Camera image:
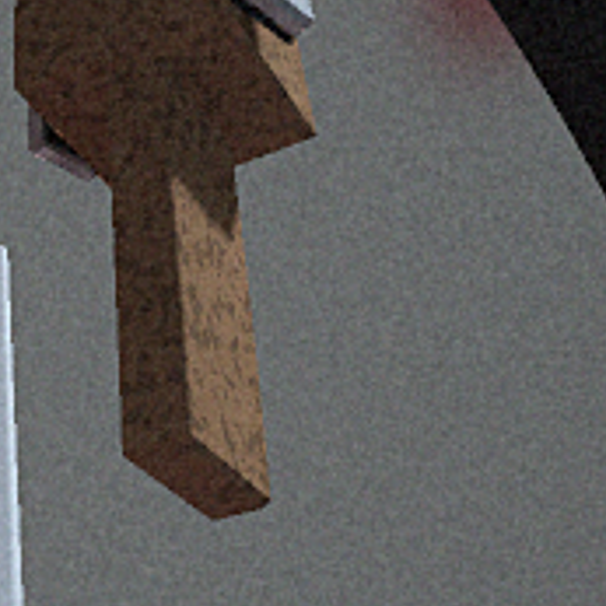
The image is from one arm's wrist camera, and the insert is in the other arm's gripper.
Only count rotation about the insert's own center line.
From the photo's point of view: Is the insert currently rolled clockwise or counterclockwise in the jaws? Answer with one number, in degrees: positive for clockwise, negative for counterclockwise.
16.3
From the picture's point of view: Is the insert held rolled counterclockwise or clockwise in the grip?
clockwise
